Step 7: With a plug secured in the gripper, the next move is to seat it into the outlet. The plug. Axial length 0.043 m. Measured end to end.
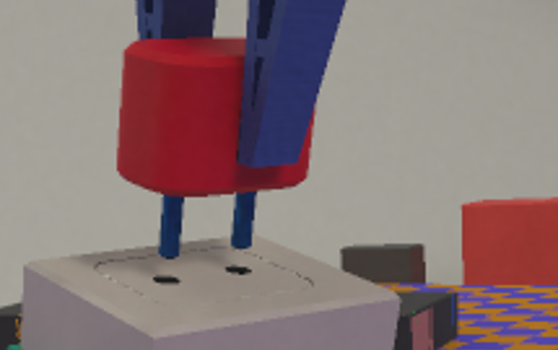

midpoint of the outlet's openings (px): (203, 275)
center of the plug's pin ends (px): (205, 251)
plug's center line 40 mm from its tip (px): (222, 60)
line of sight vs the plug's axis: 74°
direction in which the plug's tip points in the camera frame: [-0.05, 0.93, 0.36]
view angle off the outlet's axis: 73°
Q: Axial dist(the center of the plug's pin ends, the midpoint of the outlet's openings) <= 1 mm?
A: no
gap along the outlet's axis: 0.0052 m
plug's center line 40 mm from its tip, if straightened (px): (222, 60)
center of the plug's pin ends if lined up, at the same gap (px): (205, 251)
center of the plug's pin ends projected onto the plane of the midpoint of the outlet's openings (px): (203, 275)
